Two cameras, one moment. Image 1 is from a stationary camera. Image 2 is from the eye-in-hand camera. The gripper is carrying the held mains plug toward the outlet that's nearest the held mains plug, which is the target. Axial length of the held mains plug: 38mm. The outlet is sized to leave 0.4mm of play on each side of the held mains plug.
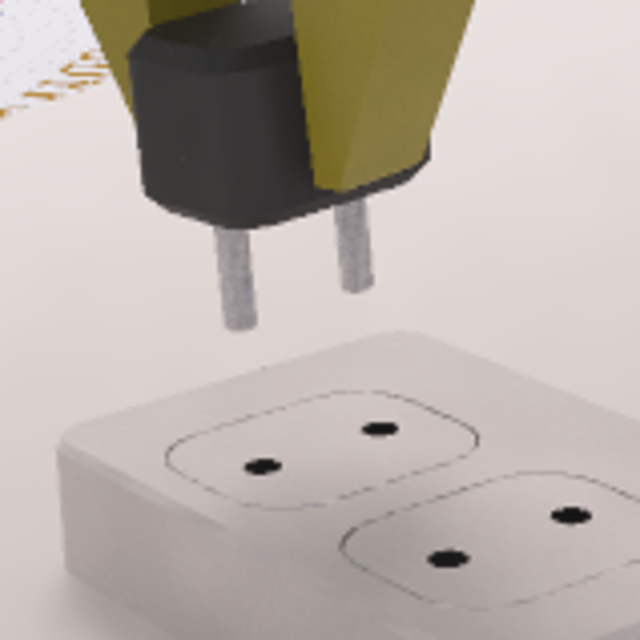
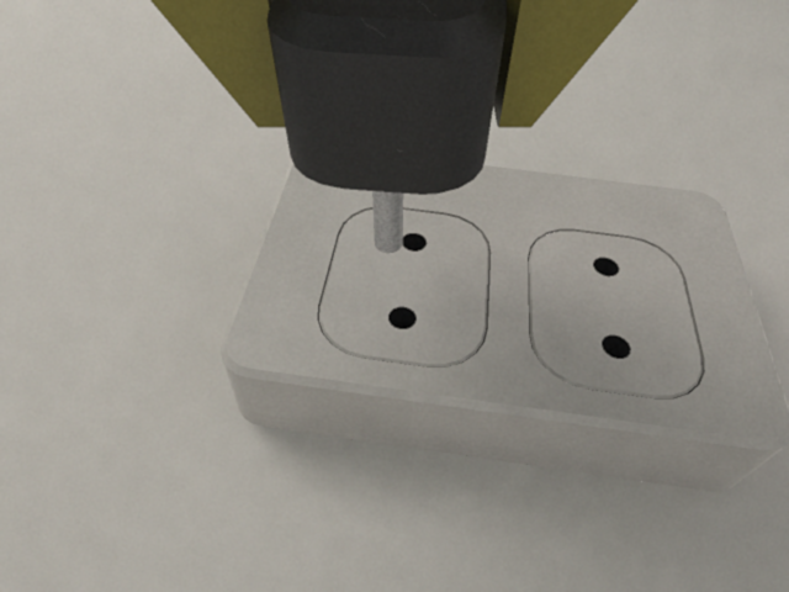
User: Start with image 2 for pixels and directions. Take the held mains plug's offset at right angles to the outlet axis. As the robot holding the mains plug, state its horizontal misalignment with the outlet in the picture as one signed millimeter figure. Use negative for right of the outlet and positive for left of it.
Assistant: +3.5 mm

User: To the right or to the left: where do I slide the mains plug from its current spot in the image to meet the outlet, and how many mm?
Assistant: To the right, 3.5 mm

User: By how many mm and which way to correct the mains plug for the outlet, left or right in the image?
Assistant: 3.5 mm right

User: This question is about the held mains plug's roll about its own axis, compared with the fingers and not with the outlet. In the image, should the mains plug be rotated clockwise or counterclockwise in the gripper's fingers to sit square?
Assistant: counterclockwise

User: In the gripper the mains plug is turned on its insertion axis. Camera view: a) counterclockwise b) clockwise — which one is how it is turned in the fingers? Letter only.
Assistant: b

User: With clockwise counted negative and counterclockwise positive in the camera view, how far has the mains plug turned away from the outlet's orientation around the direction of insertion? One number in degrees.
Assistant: +2°

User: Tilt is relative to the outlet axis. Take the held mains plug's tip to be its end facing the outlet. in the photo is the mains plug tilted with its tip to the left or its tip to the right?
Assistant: right

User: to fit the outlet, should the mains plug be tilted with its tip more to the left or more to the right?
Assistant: left

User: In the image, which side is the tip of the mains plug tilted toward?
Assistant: Right
